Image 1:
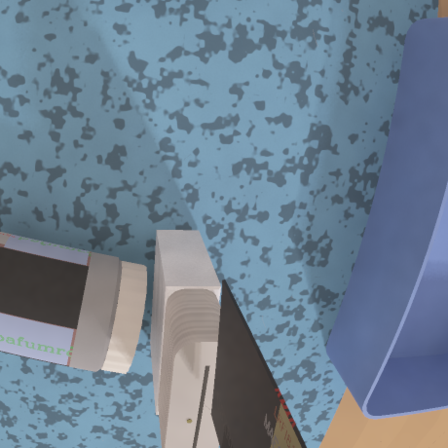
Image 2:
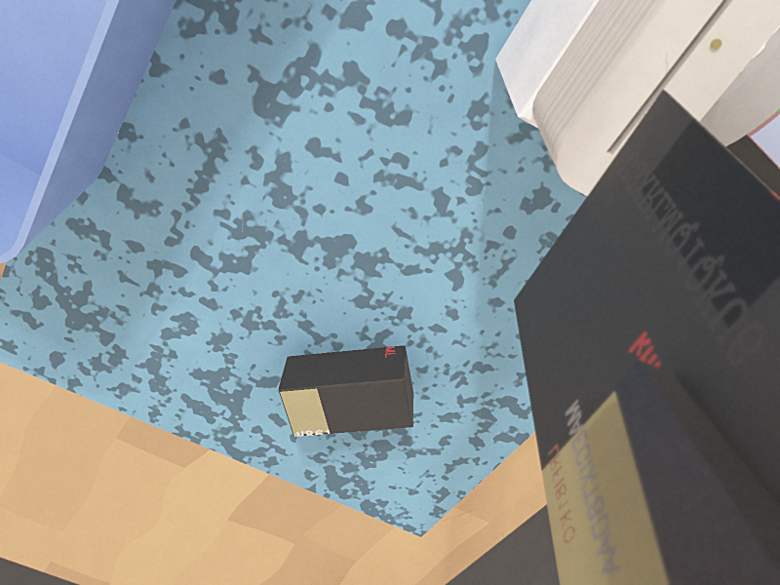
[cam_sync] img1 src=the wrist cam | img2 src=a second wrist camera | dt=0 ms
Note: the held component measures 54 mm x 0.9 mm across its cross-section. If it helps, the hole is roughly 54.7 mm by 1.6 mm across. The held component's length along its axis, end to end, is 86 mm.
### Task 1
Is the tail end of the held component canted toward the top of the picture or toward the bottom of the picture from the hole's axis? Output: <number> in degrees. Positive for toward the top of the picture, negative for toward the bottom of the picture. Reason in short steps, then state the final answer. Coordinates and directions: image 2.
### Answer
Tip at (582,206)
50 mm back along its center line: (644,355)
If it were straight, that would be at (655,359)
The difference has a component of 4.3 px toward the top of the picture
At about 5.56 px/mm, that's 4.3 / 5.56 = 0.8 mm
Its tail end leans asin(0.8 / 50) = 1° that way, so its tip points toward the bottom of the picture
=> 1
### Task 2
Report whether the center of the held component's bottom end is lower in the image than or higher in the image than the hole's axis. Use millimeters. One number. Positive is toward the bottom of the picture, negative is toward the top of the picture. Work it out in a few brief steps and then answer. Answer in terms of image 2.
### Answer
Tip at (582,206), hole at (701,34)
Gap along the axis ≈ 7.4 mm
Pushed straight in, it lands at (575,191)
Its miss has a component of 160.9 px toward the bottom of the picture
Scale that way ≈ 4.89 px/mm
Offset = 160.9 / 4.89 = 32.9 mm
=> 32.9
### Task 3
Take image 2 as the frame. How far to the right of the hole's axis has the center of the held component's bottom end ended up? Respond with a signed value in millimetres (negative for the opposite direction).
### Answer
-18.7
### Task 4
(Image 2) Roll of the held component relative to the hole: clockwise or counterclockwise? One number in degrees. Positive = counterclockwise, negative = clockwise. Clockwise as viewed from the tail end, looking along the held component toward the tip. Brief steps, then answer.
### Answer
Across its tip, its midline runs from (518,296) to (659,96)
Matched to the hole, that would run from (513,293) to (665,100)
So it's rolled about 3° counterclockwise
=> 3
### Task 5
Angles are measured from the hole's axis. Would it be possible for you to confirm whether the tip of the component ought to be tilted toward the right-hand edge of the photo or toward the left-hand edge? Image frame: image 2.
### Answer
It ought to be tilted toward the left-hand edge.
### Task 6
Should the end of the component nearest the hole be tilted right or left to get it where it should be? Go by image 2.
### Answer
left
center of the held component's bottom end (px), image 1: (217,354)
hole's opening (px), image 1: (198,420)
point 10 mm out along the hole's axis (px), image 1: (202,439)
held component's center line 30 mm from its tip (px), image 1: (241,421)
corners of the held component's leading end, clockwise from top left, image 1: (221,283), (224,283), (213,410), (211,411)
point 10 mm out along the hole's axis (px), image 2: (722,46)
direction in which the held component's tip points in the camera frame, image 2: [0.07, -0.54, 0.84]
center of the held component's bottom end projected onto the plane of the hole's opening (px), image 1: (214,340)
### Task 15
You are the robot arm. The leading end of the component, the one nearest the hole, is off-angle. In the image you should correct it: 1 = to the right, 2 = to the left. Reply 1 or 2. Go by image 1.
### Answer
1
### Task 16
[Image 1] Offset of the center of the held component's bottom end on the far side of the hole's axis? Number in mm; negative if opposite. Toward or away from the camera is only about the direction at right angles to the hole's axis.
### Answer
-36.1
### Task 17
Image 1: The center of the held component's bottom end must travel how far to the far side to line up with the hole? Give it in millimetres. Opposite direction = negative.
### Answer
36.1
